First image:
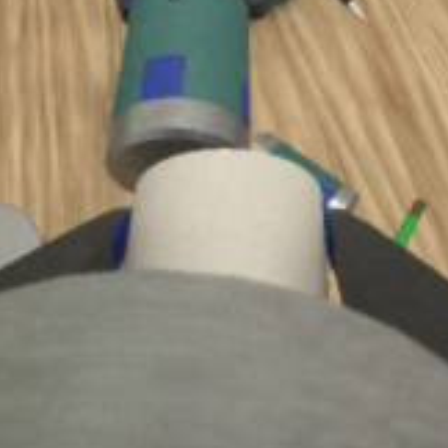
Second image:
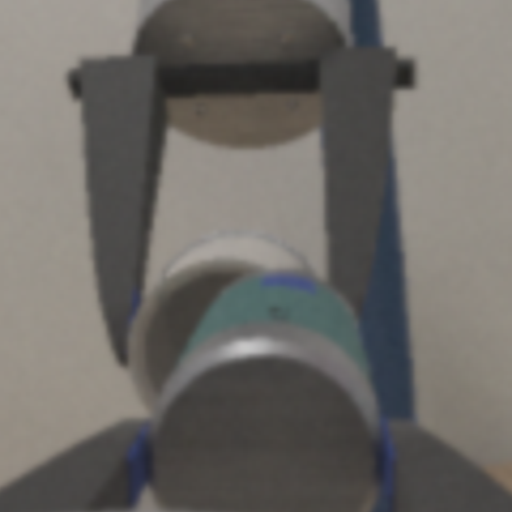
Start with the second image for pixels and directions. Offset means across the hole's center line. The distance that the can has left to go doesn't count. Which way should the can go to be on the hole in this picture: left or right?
left
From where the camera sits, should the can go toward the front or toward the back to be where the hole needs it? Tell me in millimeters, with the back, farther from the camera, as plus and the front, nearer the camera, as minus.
+8.6 mm
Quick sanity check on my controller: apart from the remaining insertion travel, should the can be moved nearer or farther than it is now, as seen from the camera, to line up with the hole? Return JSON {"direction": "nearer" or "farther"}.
{"direction": "farther"}
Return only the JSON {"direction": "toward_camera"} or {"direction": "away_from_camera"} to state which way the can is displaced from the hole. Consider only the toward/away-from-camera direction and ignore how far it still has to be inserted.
{"direction": "toward_camera"}
